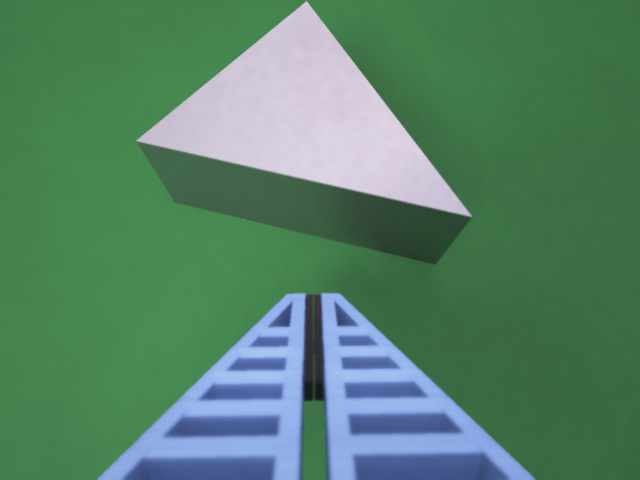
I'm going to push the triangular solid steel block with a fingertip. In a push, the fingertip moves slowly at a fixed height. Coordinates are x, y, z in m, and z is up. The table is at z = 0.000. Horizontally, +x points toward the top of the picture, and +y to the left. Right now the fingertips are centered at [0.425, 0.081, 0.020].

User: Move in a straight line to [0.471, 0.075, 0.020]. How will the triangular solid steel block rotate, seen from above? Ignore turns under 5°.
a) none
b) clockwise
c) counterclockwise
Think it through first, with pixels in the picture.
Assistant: The push goes from [313, 302] to [334, 152].
In the picture, it goes mostly up.
The center of mass is at [302, 145]. Projected to the push's height, it's at [302, 137].
The push's line passes right of the center of mass.
Pushing up, right of the center of mass, turns it counterclockwise.
Answer: c
